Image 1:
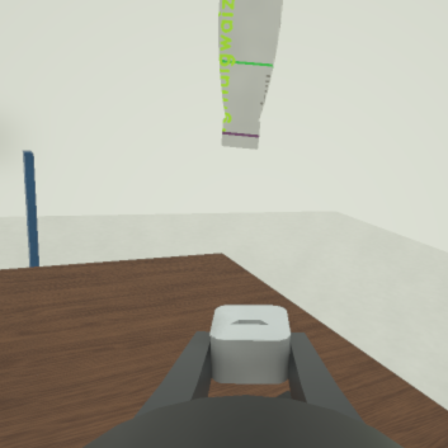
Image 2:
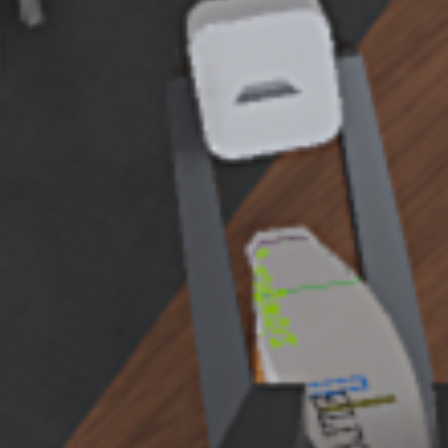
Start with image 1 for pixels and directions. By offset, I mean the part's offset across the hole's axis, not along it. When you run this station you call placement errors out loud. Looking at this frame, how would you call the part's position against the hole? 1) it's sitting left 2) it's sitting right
1
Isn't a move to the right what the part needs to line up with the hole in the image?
Yes
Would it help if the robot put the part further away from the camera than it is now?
Yes
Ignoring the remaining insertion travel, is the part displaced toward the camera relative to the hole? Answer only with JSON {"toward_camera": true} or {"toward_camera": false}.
{"toward_camera": true}
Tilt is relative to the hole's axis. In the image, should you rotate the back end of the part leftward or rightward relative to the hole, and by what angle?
Leftward, 5°
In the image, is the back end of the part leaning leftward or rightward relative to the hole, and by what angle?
Rightward, 5°
